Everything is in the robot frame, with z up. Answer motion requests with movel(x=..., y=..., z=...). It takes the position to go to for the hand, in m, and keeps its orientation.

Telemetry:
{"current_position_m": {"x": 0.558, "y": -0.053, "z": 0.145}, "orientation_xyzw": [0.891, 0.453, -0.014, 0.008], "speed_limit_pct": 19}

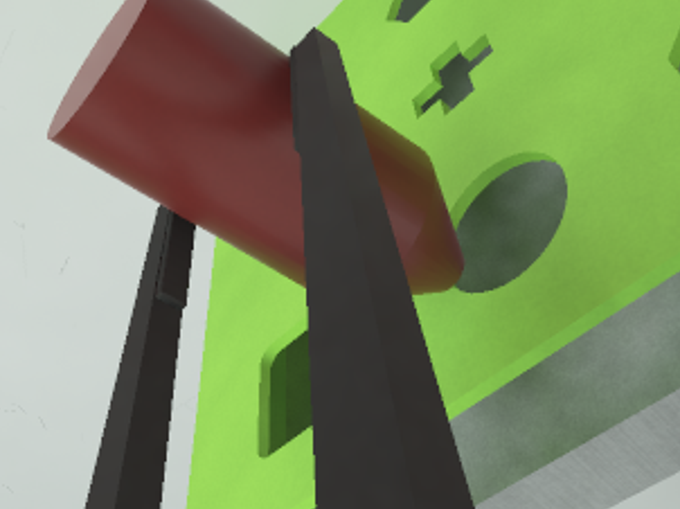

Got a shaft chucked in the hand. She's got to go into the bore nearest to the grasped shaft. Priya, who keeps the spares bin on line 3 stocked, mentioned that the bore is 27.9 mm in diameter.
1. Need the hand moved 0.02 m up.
movel(x=0.558, y=-0.053, z=0.165)
